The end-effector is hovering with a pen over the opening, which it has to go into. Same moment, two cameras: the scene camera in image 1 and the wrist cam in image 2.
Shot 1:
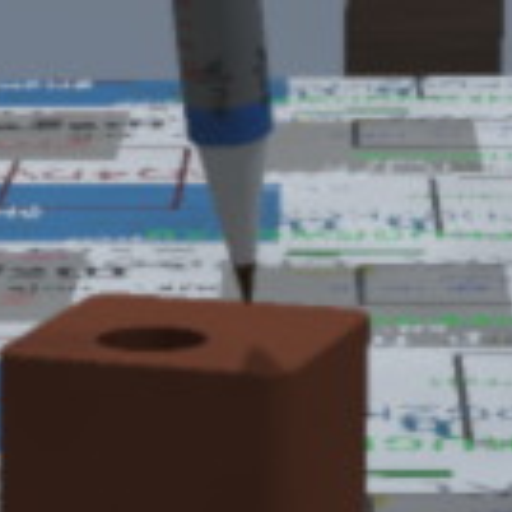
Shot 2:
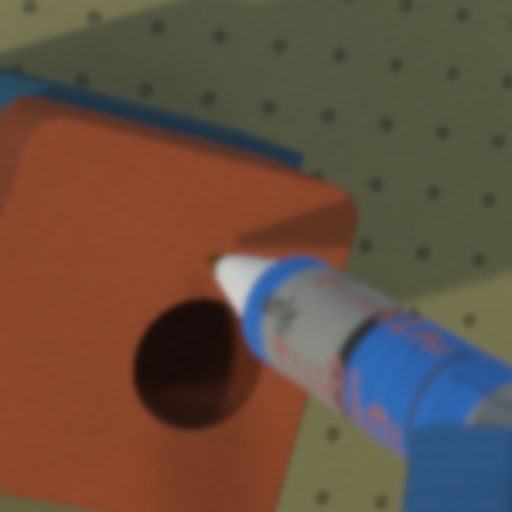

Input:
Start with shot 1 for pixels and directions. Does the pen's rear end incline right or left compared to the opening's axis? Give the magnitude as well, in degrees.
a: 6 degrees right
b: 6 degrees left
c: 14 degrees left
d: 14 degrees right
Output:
b
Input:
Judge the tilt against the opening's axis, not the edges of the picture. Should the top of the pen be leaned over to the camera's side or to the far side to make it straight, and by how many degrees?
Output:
To the far side, 11 degrees.
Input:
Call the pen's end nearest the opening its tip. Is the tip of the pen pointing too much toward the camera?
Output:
No
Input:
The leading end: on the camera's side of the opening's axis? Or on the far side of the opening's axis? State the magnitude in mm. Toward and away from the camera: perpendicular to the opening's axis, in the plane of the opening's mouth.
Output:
camera's side, 0.8 mm
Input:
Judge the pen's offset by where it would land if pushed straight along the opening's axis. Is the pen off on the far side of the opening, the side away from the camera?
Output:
No
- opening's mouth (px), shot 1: (152, 339)
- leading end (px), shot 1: (248, 301)
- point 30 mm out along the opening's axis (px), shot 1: (152, 88)
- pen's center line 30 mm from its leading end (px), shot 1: (222, 61)
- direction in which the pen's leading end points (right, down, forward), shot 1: [0.15, 0.84, 0.52]
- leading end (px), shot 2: (211, 258)
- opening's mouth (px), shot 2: (198, 363)
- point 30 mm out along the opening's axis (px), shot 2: (256, 426)
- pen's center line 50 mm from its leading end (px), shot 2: (434, 398)
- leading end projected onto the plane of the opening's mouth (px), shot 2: (203, 252)
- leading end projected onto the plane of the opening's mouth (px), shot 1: (247, 339)
